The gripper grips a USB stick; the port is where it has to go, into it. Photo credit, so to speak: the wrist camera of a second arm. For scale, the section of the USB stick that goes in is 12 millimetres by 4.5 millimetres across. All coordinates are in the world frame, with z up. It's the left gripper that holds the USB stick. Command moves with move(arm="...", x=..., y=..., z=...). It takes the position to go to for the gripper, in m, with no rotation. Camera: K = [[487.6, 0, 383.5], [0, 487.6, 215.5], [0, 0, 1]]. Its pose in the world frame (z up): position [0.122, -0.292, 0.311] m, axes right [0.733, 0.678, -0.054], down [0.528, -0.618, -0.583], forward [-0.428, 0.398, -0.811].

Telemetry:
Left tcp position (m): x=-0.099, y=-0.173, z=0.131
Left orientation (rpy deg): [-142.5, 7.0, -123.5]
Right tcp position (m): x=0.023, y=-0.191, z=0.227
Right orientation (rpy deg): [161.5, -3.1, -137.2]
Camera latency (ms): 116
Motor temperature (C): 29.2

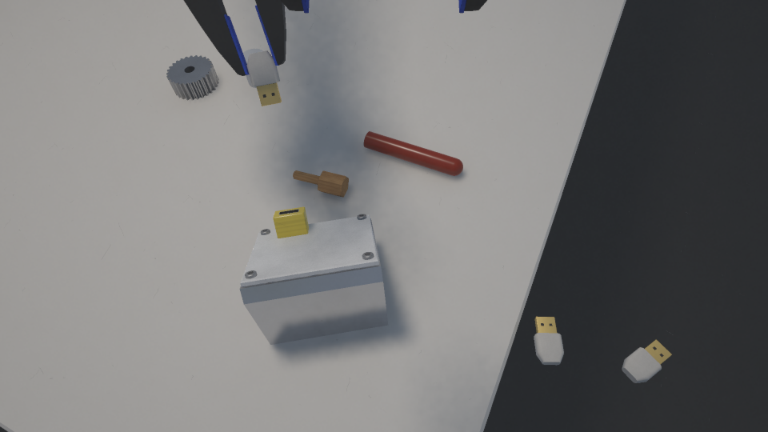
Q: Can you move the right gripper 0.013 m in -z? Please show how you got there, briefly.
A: Now at x=0.023, y=-0.191, z=0.227
Move by x=0.000, y=0.000, z=-0.013
x: 0.023 + 0.000 = 0.023
y: -0.191 + 0.000 = -0.191
z: 0.227 - 0.013 = 0.214
Answer: move(arm="right", x=0.023, y=-0.191, z=0.214)
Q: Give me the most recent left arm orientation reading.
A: [-142.5, 7.0, -123.5]
